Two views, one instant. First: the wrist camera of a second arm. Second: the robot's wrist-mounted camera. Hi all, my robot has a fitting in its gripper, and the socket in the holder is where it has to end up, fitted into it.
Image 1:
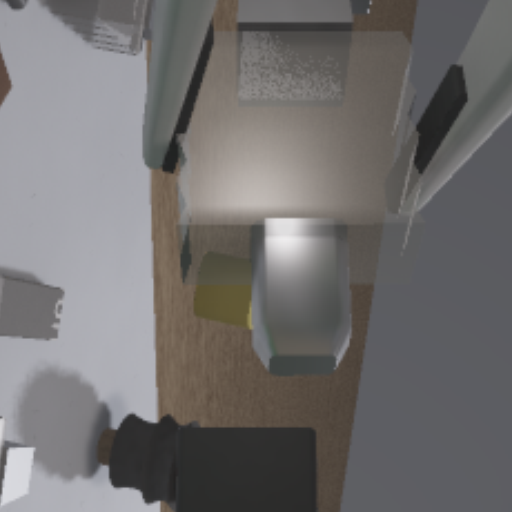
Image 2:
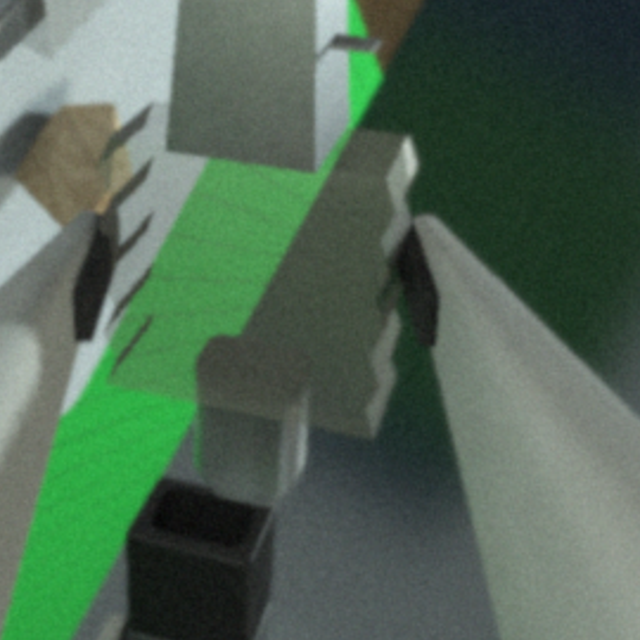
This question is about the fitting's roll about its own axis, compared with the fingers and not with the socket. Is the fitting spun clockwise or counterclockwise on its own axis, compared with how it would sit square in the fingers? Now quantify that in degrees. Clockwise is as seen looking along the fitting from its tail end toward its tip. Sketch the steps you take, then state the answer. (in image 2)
Across its tip, its midline runs from (216, 480) to (282, 495)
Square in the fingers, that would run from (214, 486) to (284, 488)
So it's rolled about 17° clockwise
So: Clockwise, 17°
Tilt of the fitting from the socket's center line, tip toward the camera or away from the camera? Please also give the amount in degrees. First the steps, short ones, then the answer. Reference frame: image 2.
If it were straight, the fitting would be seen about 49° from end-on
It's seen about 50° from end-on
Its tail end leans 50 - 49 = 1° away from the camera, so its tip points toward the camera
So: Toward, 1°
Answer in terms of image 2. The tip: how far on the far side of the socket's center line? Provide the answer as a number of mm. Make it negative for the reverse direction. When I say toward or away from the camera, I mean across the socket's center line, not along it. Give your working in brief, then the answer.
Image 2: tip at (249, 487), socket at (202, 517)
Image 1: tip at (302, 365), socket at (246, 446)
Let g be the gap along the axis, d the offset away from image 2's camera, and s the offset to the right in image 2
s ≈ 6.2 mm
In image 2 it looks 3.7 mm out along the axis: 0.74 g + 0.67 d - 0.02 s = 3.7
In image 1 it looks 10.9 mm out along the axis: 0.91 g - 0.39 d - 0.12 s = 10.9
Solving: g = 10.3 mm, d = -5.7 mm
So: -5.7
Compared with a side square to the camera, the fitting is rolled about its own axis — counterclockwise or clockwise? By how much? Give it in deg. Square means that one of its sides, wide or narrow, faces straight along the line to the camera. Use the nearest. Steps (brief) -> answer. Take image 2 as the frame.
Across its tip, its midline runs from (216, 480) to (282, 495)
Square to the camera, that would run from (214, 486) to (284, 488)
So it's rolled about 16° clockwise
So: Clockwise, 16°
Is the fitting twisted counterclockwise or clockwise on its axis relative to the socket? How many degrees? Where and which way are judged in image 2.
0°
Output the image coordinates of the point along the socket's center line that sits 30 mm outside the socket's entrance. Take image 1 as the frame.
(246, 254)
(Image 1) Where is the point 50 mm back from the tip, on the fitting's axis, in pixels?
(292, 63)
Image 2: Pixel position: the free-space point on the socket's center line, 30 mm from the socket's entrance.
(206, 336)
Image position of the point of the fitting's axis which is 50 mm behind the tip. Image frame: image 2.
(261, 131)
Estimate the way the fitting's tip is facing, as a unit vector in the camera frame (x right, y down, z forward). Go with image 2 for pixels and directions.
[-0.04, 0.90, 0.43]
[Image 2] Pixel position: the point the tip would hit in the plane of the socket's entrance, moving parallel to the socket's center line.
(246, 547)
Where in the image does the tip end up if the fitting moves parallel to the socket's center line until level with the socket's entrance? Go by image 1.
(303, 435)
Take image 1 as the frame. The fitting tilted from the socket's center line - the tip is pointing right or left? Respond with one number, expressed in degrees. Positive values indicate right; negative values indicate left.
+1
